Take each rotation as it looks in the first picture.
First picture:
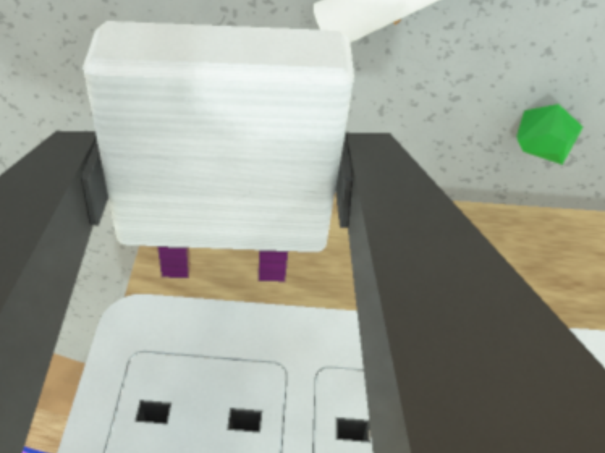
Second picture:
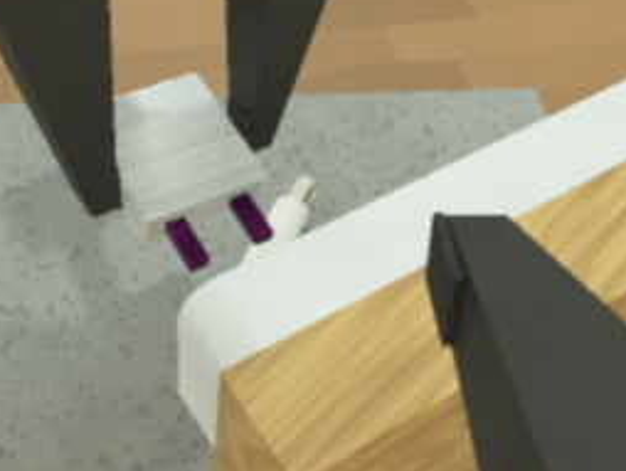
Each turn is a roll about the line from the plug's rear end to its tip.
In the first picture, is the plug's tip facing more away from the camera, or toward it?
Away
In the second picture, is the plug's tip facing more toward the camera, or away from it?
Toward
